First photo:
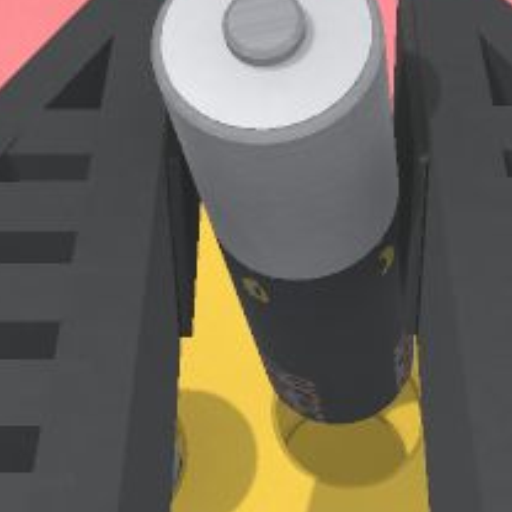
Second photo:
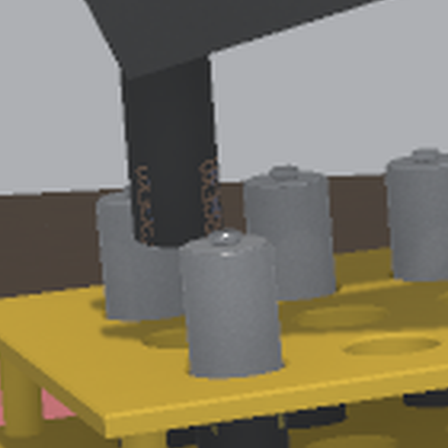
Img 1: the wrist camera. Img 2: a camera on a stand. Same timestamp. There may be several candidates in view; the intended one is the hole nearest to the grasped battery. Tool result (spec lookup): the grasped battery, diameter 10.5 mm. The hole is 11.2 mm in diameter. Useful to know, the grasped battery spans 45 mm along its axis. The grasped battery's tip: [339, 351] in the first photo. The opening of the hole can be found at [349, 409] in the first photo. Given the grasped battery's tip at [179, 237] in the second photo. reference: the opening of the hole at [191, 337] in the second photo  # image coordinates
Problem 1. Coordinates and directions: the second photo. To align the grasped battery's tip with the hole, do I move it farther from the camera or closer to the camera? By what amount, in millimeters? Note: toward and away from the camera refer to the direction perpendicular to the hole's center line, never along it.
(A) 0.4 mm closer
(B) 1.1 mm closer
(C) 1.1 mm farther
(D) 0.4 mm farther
C

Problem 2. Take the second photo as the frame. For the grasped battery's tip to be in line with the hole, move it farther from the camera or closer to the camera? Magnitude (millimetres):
1.1 mm farther

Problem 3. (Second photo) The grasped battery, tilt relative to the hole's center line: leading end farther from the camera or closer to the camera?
farther
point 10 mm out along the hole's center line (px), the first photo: [353, 368]
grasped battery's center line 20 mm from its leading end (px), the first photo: [313, 241]
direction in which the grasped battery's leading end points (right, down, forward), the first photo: [0.09, 0.49, 0.87]
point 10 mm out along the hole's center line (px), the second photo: [183, 254]
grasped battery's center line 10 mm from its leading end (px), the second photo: [172, 154]
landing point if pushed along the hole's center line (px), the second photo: [188, 339]
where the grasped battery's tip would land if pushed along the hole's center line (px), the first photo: [335, 404]

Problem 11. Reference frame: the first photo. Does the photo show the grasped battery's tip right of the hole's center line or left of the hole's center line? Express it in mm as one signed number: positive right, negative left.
-1.1

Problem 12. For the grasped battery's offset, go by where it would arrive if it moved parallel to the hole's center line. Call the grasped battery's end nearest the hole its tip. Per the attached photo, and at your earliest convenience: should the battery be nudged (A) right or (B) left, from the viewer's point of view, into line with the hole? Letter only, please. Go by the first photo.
A

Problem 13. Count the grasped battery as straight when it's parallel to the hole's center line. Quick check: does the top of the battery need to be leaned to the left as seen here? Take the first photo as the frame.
No.

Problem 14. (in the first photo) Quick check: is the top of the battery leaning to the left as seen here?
Yes.
